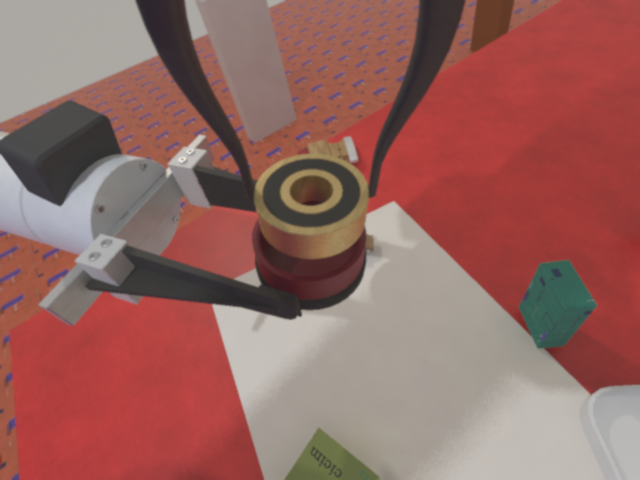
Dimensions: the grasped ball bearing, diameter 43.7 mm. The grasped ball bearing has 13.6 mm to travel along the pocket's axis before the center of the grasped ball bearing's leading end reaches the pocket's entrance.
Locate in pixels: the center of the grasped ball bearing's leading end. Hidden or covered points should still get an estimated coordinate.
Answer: [312, 215]

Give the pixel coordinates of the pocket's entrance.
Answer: [309, 232]

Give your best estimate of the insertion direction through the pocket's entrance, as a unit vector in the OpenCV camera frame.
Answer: [0.01, 0.61, 0.79]

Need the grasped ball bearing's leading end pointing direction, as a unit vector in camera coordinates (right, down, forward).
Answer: [0.01, 0.61, 0.79]

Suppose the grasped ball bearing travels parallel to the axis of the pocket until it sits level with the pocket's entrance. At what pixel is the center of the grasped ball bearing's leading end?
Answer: [313, 235]

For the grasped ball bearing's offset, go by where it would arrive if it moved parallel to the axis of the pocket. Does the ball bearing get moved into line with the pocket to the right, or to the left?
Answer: left

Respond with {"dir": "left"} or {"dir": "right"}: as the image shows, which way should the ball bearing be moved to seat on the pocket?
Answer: {"dir": "left"}

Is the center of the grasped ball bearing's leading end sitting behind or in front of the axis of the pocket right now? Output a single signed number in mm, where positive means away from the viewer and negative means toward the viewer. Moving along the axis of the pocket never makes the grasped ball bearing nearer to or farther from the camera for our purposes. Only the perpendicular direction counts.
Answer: -2
